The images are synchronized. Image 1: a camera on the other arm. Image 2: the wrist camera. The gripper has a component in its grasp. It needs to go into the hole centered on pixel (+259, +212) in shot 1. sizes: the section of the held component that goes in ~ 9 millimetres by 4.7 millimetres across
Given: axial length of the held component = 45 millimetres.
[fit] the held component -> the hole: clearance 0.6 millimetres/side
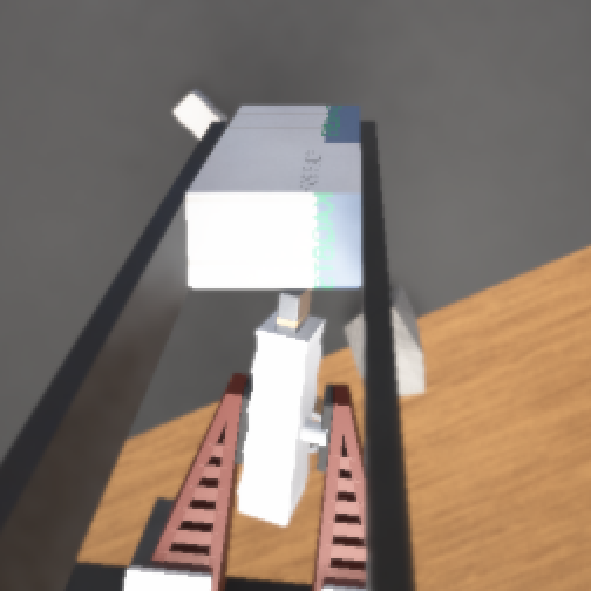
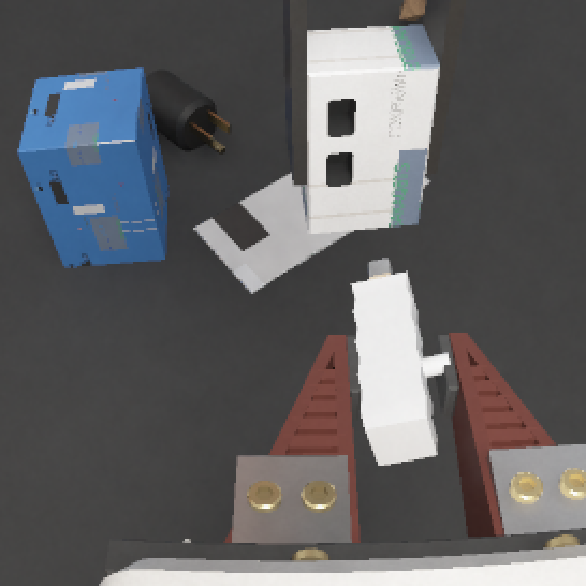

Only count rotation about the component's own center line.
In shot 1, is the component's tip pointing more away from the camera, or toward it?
toward
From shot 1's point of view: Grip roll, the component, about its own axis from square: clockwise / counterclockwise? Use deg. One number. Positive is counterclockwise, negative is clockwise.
-16
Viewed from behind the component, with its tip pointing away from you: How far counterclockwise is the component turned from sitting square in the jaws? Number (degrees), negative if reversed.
16
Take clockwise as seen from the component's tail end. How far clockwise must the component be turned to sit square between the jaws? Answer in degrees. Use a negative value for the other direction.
16
